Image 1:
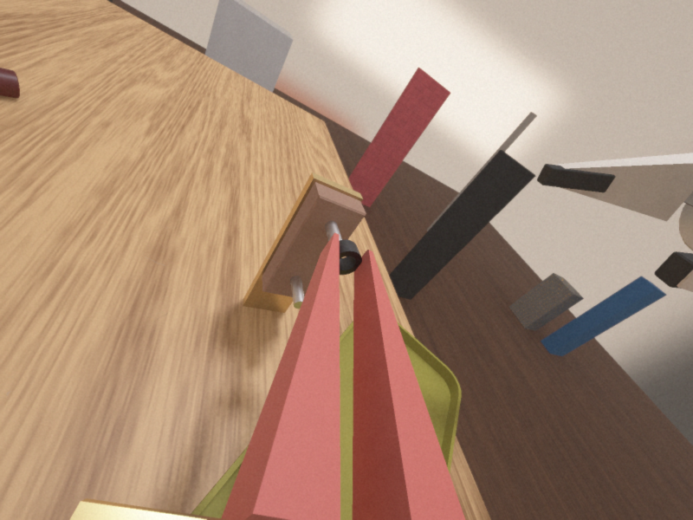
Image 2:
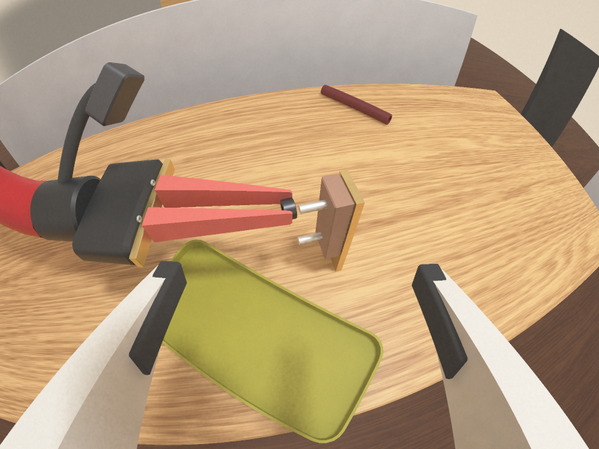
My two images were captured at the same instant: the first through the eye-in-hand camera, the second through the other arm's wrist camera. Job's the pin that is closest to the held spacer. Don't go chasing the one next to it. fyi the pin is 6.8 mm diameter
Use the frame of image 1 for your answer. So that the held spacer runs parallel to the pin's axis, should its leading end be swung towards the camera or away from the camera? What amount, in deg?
away, 0.9 degrees

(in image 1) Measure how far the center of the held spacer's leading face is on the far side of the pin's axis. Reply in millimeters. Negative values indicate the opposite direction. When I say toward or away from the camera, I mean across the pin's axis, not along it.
-2.3

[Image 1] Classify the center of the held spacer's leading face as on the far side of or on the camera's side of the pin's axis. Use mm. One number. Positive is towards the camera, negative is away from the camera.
2.3

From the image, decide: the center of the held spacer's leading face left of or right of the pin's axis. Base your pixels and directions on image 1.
right

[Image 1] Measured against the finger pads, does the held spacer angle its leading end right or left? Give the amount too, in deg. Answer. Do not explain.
left, 16.9 degrees

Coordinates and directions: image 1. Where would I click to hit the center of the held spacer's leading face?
x=341, y=251

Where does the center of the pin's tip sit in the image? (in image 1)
x=338, y=250

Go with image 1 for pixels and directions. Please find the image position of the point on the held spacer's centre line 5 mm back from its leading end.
x=344, y=258

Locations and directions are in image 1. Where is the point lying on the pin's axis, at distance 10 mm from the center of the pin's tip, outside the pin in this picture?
x=342, y=264

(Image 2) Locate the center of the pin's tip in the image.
x=299, y=209

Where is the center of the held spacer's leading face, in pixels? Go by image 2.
x=294, y=207

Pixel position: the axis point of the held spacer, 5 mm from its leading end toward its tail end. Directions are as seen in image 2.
x=287, y=209

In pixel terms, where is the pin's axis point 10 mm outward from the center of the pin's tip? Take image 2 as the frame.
x=285, y=212

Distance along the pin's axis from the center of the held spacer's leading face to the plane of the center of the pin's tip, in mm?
3.8 mm

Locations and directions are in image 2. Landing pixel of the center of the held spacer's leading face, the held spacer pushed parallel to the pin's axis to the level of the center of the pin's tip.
x=299, y=206

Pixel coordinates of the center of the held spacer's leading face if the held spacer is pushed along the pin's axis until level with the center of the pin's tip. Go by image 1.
x=340, y=246
